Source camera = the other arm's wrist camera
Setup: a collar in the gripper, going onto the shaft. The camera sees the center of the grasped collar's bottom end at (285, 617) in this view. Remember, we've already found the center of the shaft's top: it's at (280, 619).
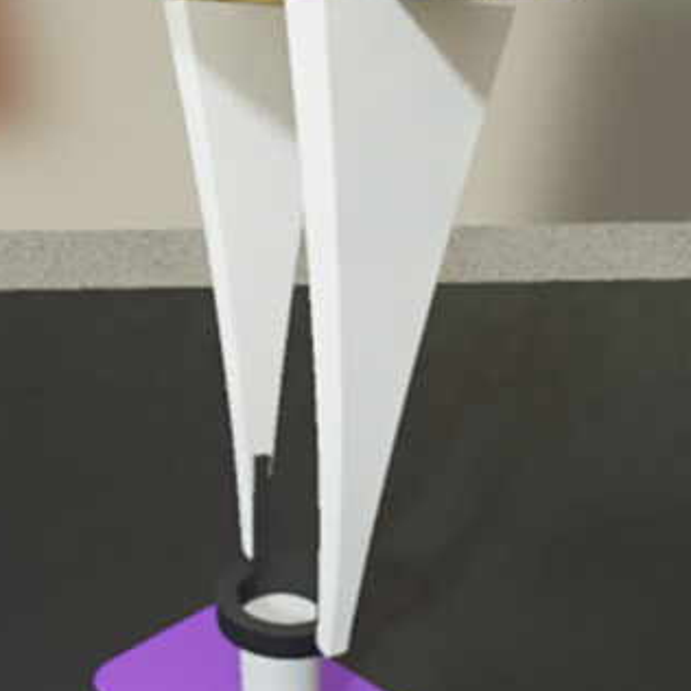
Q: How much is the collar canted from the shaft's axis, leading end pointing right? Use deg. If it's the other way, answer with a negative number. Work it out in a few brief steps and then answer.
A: Leading end at (285, 617)
10 mm back along its center line: (287, 584)
If it were straight, that would be at (285, 584)
The difference has a component of 1.7 px right
At about 4.04 px/mm, that's 1.7 / 4.04 = 0.4 mm
Its upper end leans asin(0.4 / 10) = 2° that way, so its leading end points left
Answer: -2
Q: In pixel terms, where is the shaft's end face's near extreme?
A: (280, 645)
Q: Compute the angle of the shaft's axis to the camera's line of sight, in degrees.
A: 53 degrees
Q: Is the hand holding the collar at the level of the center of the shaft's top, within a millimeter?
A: Yes
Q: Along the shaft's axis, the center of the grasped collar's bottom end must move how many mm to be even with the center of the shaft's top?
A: 0.9 mm
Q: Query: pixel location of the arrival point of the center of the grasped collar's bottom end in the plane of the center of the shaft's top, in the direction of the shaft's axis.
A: (285, 620)
